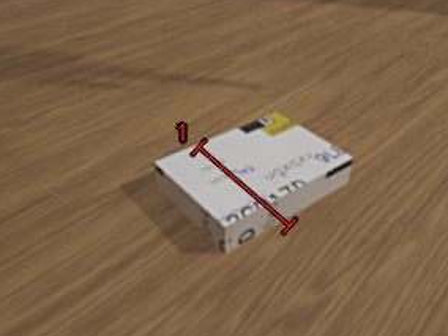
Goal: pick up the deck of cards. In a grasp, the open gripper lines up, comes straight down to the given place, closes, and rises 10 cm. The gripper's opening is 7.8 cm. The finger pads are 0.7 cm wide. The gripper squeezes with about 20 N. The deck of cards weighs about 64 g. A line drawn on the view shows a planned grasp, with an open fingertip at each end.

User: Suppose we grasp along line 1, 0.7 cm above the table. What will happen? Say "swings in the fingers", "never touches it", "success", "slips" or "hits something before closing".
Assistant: success
